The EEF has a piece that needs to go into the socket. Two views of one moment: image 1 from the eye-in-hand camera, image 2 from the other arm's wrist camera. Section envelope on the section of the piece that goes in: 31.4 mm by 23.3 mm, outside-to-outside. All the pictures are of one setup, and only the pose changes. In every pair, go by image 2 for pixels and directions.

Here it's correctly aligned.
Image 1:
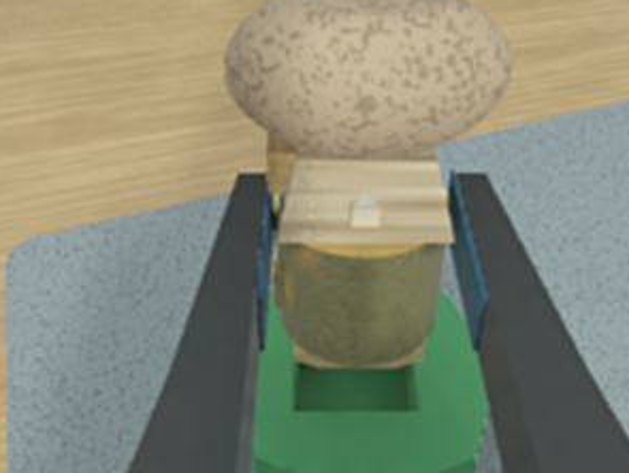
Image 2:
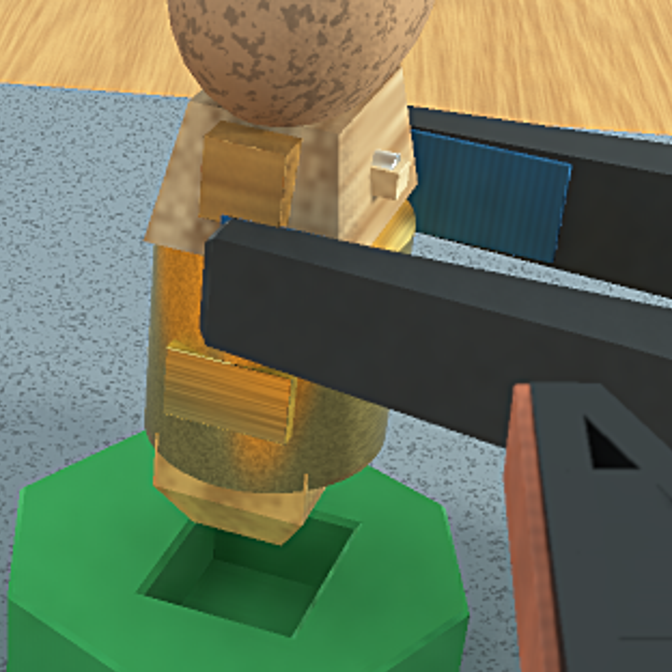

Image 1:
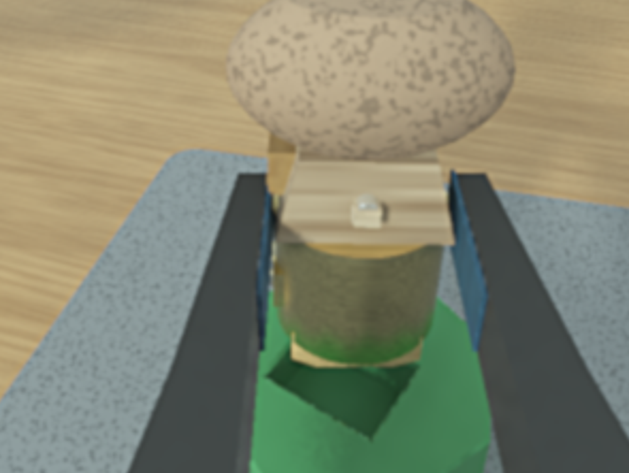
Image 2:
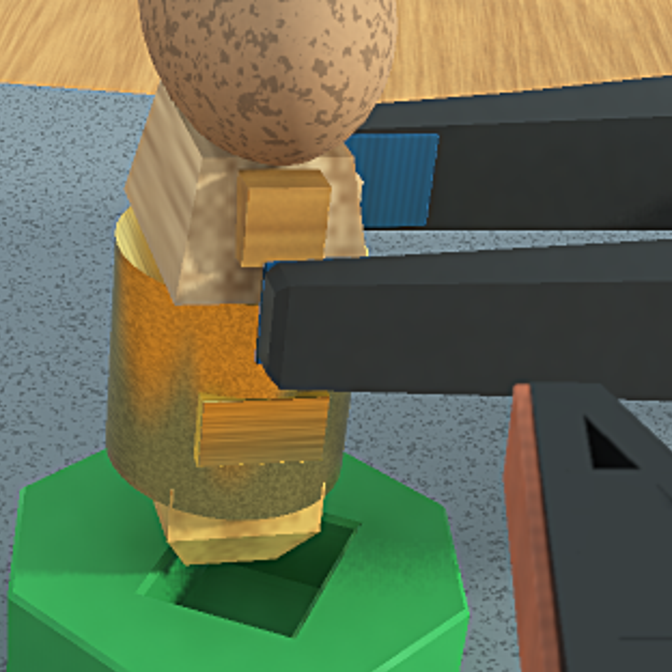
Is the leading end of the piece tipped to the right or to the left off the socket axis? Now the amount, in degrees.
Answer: 0°
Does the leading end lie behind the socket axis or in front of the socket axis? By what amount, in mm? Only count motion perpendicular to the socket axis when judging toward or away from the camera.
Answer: Behind, 1.5 mm
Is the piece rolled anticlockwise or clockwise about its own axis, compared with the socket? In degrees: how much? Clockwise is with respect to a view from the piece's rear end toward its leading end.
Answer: Anticlockwise, 34°
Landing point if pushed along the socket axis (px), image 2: (215, 547)
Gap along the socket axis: 4.0 mm

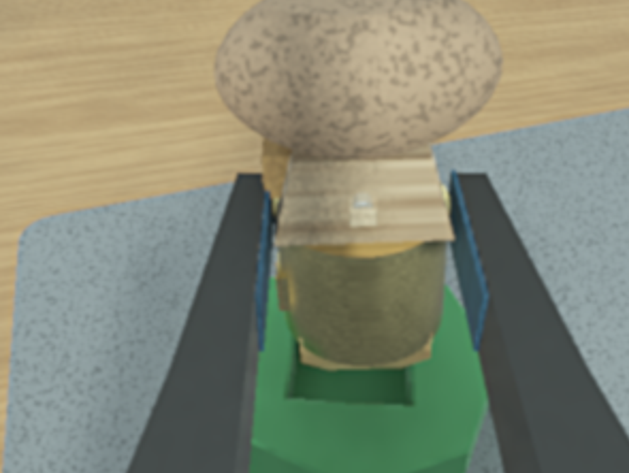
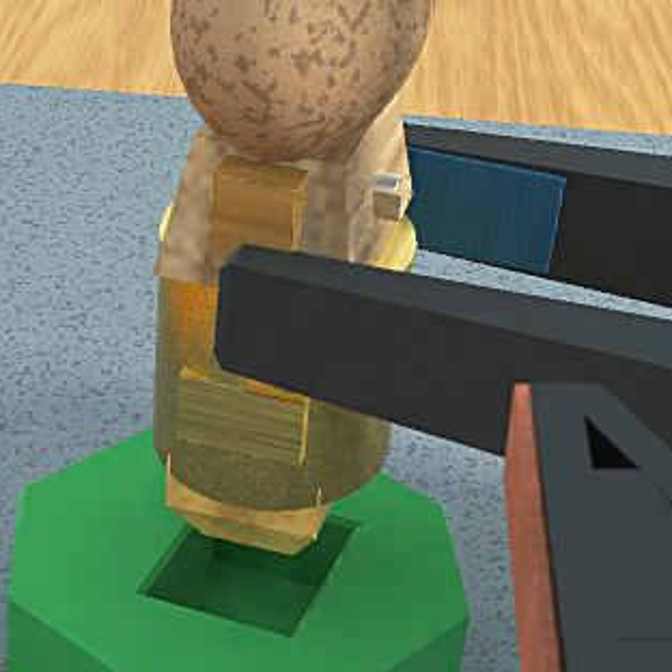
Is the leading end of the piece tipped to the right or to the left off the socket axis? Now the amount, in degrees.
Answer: Right, 1°
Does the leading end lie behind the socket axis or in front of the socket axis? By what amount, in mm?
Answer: Behind, 3.1 mm
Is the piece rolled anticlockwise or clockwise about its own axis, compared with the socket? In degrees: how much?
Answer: Anticlockwise, 4°
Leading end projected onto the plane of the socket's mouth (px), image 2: (262, 546)
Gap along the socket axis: 7.0 mm
